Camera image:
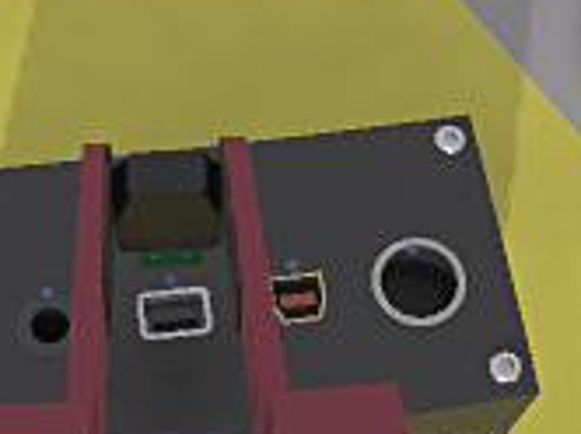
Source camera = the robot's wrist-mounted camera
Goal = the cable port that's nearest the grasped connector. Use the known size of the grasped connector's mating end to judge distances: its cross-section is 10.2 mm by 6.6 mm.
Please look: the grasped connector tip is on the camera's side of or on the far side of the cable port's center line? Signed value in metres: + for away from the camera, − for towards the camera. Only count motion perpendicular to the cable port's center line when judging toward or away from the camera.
0.0025
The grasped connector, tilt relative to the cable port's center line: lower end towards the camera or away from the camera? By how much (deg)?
0°
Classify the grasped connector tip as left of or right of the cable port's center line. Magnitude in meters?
0.0003 m left
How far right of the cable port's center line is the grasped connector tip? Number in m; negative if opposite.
-0.0003
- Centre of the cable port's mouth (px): (174, 313)
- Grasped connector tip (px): (169, 248)
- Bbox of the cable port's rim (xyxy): [142, 291, 207, 335]
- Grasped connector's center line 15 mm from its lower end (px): (167, 208)
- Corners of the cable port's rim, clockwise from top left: (142, 297), (202, 291), (207, 328), (146, 335)
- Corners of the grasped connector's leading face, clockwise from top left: (137, 231), (200, 228), (202, 265), (138, 268)
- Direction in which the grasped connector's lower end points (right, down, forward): [0.03, 0.61, 0.79]
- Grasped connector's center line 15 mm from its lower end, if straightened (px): (167, 208)
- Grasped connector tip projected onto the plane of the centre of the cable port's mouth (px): (172, 300)
